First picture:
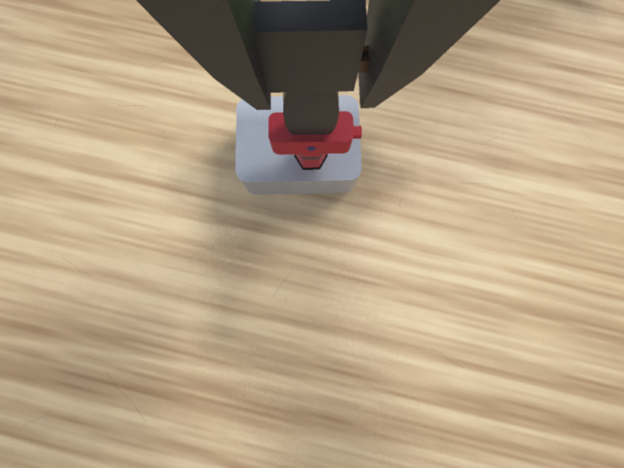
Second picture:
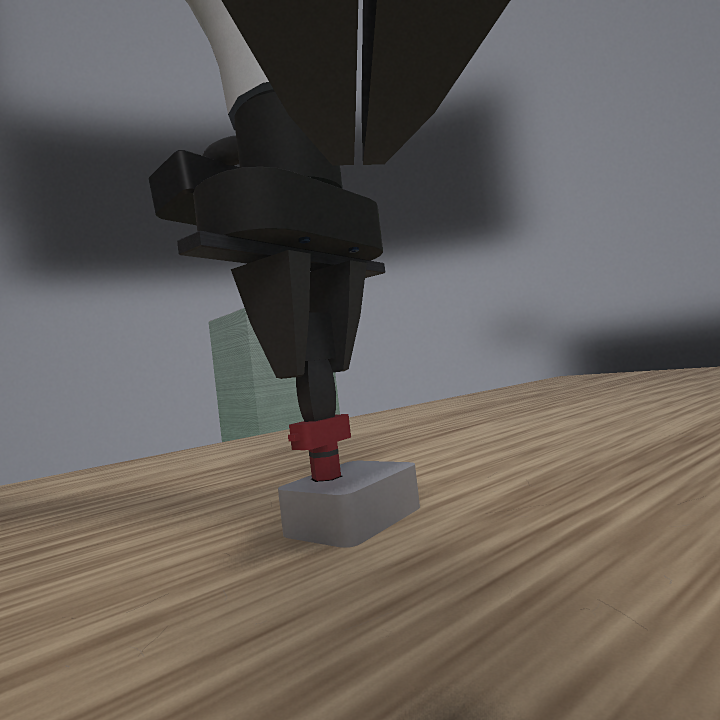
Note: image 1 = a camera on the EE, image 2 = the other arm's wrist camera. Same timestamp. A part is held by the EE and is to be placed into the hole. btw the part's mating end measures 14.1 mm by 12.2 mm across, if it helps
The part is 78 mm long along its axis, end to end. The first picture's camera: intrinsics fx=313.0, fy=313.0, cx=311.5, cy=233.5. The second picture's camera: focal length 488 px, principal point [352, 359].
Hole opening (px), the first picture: [311, 155]
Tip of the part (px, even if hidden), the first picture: [311, 155]
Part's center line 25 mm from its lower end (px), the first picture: [310, 129]
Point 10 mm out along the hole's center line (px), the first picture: [311, 146]
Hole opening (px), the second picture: [326, 477]
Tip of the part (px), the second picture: [326, 477]
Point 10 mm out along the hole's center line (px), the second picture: [324, 456]
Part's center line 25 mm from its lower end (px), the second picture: [320, 424]
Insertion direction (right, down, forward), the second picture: [0.12, 0.99, -0.02]
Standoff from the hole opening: 0.2 mm
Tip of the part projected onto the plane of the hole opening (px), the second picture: [326, 477]
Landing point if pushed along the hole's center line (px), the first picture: [311, 155]
